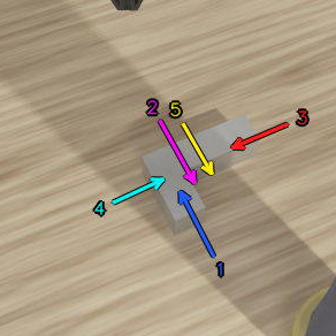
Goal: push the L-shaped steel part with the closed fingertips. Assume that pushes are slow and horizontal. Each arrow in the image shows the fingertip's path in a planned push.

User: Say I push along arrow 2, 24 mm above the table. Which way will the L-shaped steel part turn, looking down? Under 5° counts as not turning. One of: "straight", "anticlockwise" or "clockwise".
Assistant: anticlockwise
